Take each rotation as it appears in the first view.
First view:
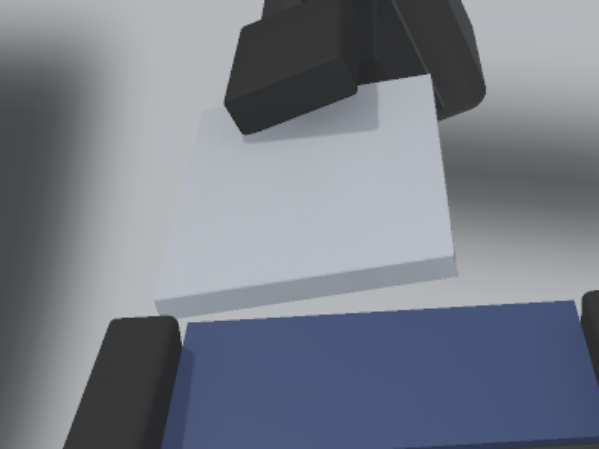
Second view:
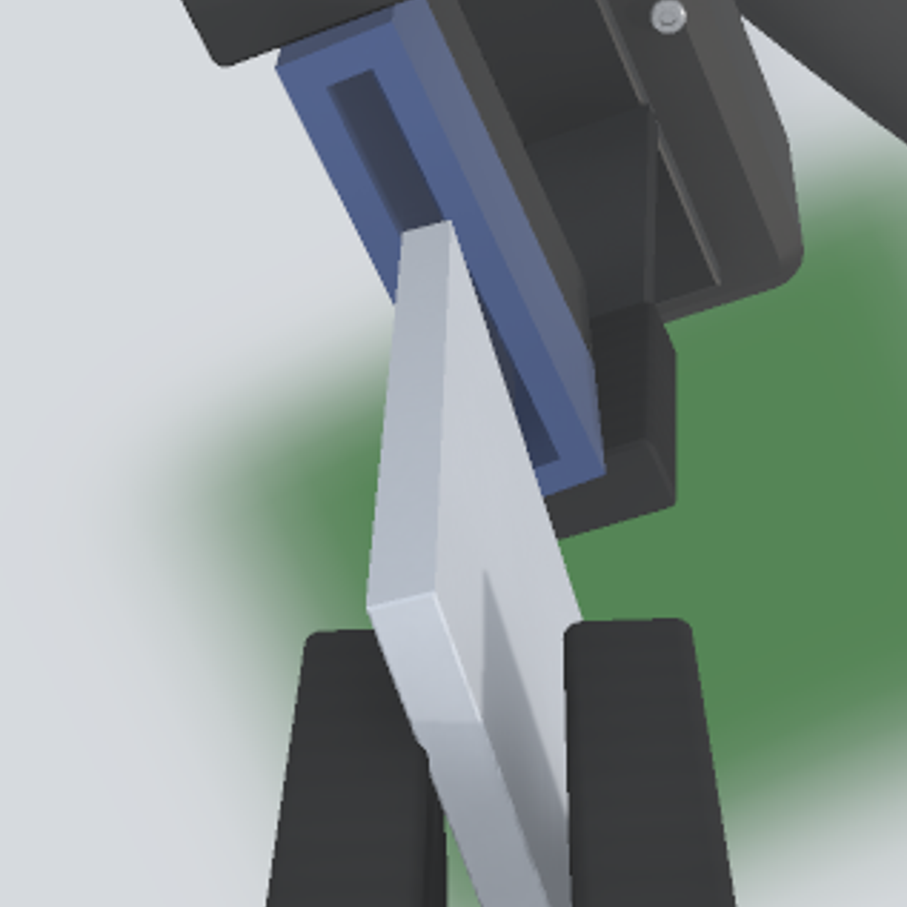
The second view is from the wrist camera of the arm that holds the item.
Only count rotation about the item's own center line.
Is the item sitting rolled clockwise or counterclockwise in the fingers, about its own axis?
Clockwise
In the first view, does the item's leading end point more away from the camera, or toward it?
Toward
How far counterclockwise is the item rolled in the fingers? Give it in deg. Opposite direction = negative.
-14
